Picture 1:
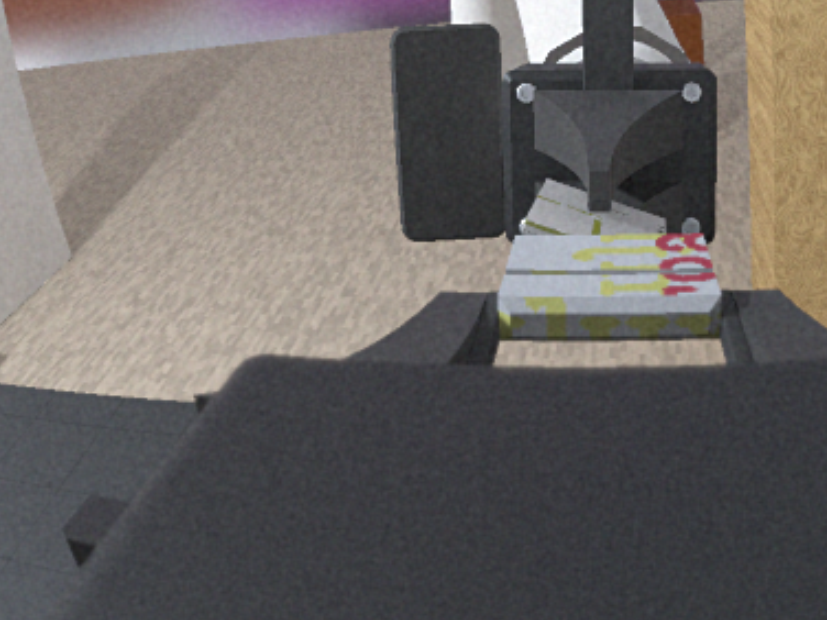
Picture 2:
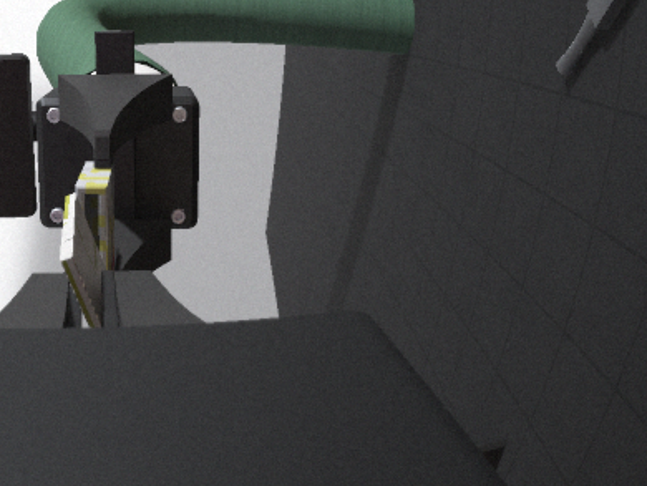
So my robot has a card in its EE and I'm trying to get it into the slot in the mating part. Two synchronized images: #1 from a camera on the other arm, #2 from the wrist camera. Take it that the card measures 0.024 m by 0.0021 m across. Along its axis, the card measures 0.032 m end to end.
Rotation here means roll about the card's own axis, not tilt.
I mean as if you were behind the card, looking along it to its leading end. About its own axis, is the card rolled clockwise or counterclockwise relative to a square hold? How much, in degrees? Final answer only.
Counterclockwise, 19°
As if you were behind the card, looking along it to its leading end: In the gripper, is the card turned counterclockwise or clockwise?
Counterclockwise
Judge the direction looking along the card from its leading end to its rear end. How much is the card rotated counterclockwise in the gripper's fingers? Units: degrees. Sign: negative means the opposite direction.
-19
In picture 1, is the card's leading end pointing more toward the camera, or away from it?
Toward
